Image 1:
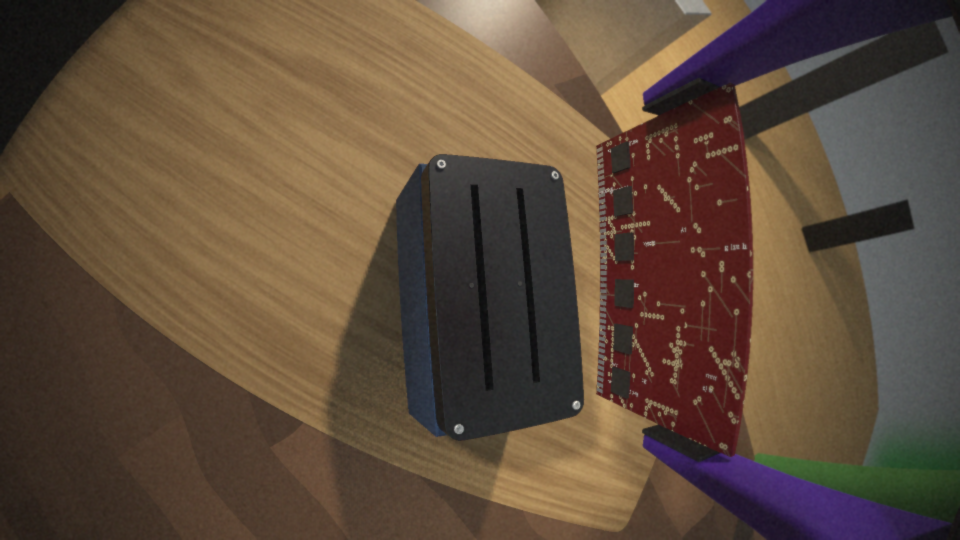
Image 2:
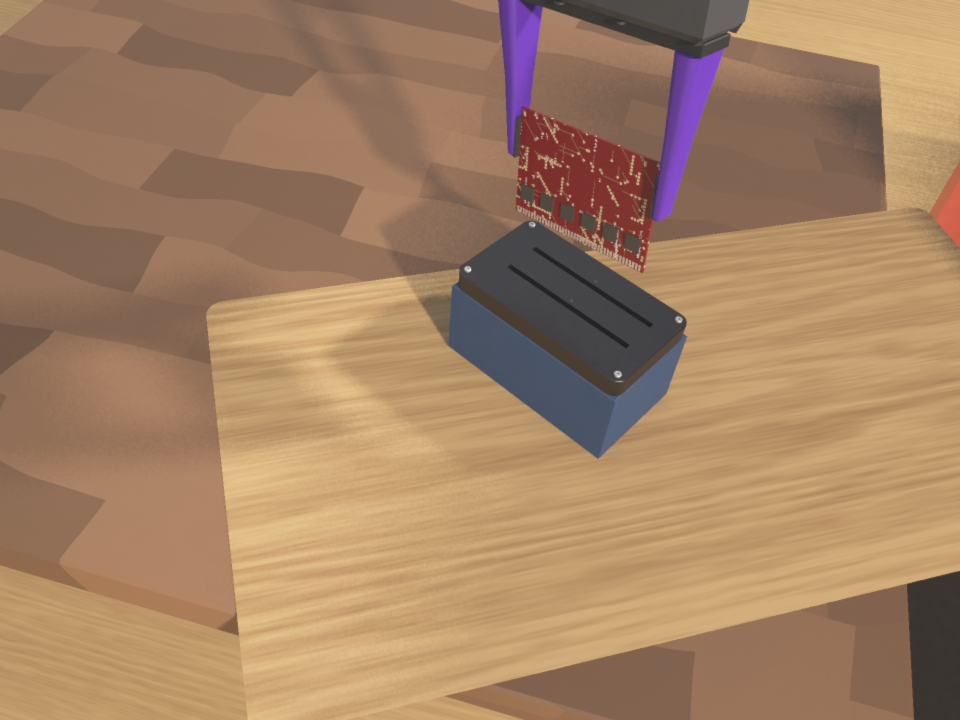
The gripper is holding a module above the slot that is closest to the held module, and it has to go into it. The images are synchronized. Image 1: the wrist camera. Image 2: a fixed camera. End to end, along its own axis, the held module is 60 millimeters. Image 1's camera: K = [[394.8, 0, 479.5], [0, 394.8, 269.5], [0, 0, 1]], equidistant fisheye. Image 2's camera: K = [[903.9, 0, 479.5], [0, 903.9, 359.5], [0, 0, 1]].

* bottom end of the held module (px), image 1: (601,269)
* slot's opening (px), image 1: (528,283)
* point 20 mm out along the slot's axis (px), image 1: (553,277)
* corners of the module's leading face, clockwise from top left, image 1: (596,151), (599,152), (599,387), (596,388)
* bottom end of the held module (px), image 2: (576,240)
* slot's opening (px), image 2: (566,304)
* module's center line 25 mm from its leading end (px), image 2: (581,198)
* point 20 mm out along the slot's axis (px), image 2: (571,279)
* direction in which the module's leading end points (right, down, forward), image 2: [-0.04, 0.78, 0.63]
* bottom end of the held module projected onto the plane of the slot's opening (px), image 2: (563,303)
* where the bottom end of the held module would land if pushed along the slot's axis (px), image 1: (530,286)

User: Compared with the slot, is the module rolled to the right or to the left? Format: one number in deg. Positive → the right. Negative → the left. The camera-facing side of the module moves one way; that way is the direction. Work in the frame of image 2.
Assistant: -1

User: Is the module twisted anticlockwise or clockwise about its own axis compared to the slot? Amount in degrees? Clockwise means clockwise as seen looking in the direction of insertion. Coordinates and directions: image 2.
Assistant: 1° clockwise

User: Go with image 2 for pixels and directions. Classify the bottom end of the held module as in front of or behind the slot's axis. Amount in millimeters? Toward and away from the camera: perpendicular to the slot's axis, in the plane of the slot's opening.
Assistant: 0.3 mm behind

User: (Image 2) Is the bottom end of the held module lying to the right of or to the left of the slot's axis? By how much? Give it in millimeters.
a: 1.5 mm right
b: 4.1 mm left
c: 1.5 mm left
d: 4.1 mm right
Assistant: c

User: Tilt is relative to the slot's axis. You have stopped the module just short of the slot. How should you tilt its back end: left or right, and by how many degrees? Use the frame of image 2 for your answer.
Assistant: Right, 4°

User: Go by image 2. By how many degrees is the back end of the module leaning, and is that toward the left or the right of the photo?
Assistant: 4°, toward the left.

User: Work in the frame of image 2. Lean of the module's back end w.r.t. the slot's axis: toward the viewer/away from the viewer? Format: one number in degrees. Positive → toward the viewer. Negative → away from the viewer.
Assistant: -10

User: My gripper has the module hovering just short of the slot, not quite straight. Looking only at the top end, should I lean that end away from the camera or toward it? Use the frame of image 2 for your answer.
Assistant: Toward the camera.
